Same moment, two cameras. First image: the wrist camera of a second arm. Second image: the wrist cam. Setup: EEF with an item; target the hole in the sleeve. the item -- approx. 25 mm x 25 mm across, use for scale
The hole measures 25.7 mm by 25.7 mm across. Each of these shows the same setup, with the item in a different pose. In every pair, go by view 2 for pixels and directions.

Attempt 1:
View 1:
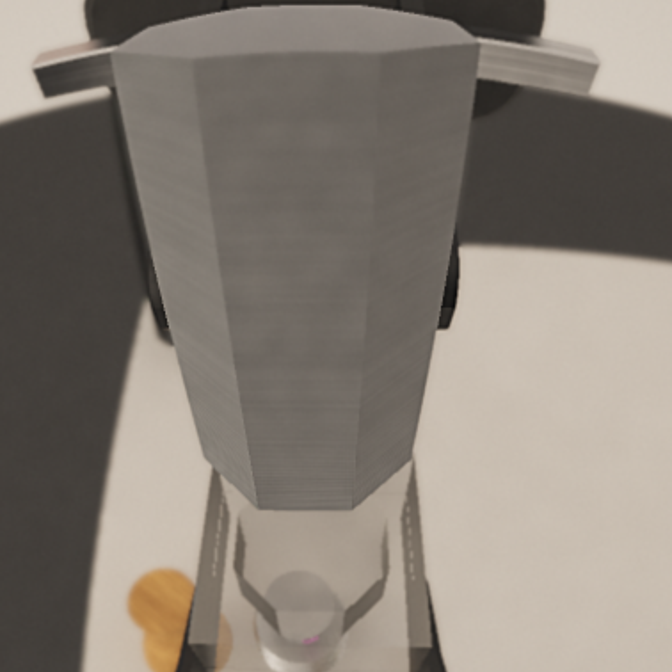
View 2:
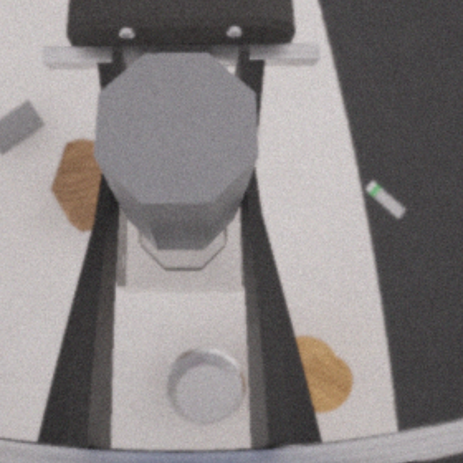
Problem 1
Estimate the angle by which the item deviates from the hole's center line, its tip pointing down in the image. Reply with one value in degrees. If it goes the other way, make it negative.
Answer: 0
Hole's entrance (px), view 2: (182,223)
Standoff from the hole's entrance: 29.0 mm

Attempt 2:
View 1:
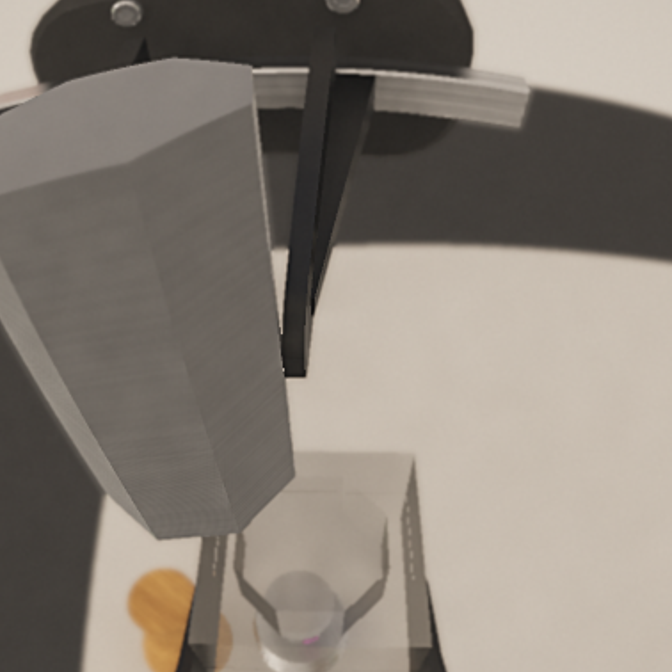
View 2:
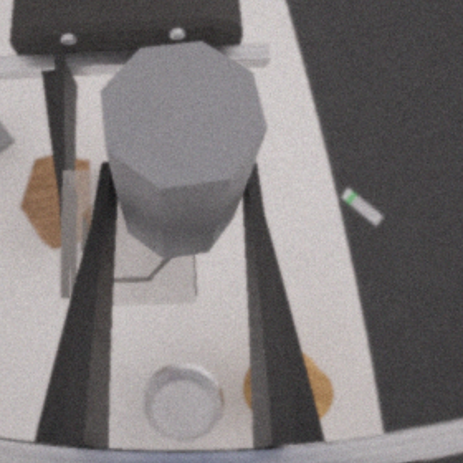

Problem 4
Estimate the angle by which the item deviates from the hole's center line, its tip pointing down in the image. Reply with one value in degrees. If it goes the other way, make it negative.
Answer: 3
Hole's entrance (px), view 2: (126,232)
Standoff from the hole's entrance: 24.2 mm

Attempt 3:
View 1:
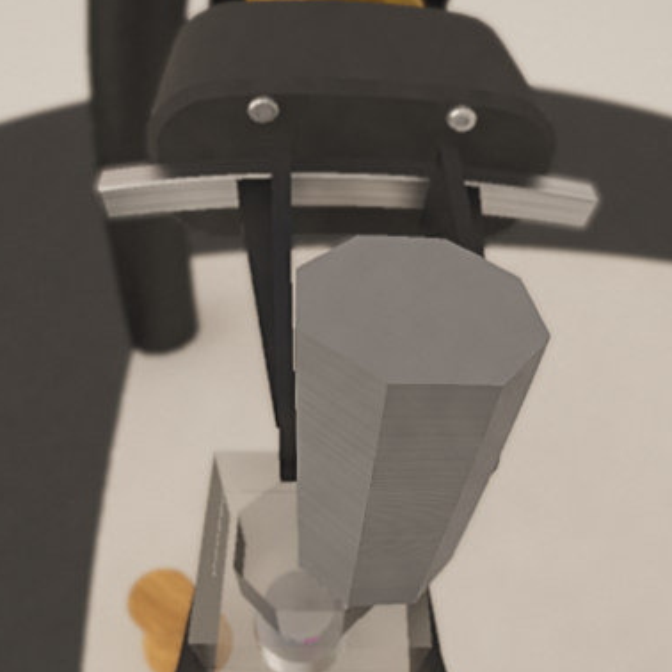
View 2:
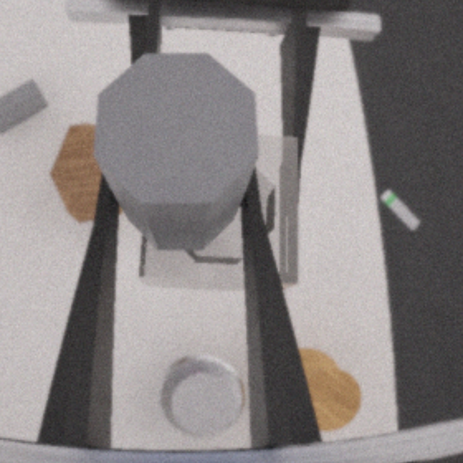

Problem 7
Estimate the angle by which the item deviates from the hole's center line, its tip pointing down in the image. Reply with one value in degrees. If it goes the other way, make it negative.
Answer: -1
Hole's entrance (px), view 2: (222,204)
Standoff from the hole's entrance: 2.2 mm

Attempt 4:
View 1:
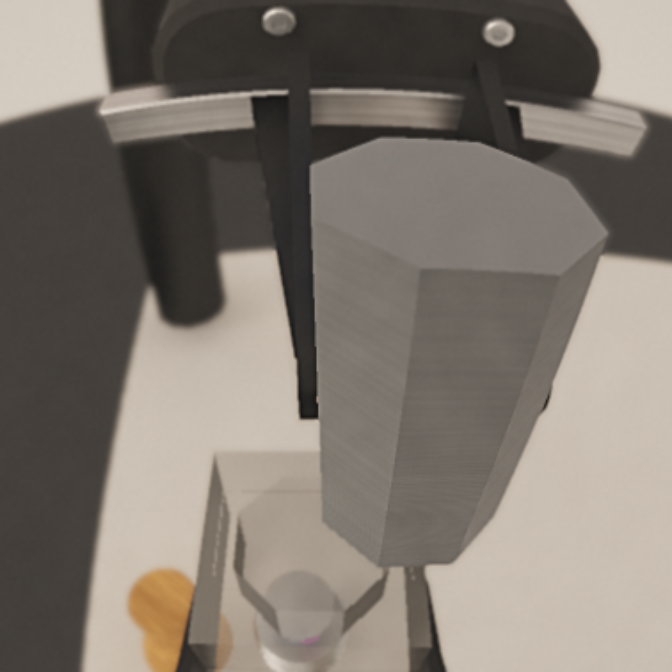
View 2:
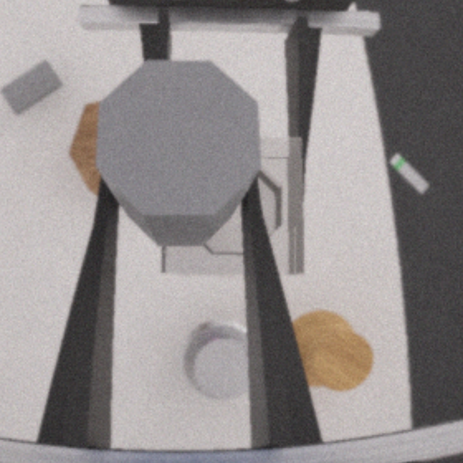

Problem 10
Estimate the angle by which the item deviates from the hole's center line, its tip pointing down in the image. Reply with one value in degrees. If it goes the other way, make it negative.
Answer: 1
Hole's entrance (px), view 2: (234,203)
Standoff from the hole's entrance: 14.7 mm

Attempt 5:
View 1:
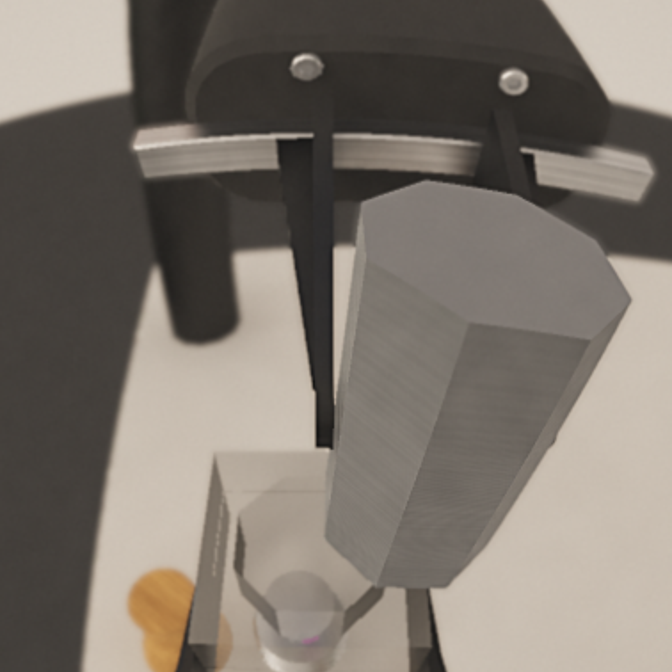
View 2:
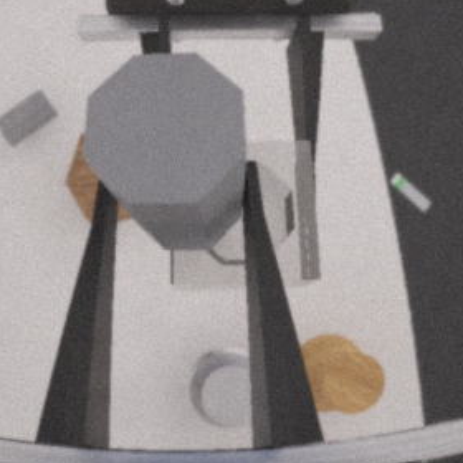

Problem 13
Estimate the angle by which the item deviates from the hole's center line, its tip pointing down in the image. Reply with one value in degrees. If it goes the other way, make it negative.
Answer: 0
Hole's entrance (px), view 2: (244,209)
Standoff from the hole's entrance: 9.8 mm
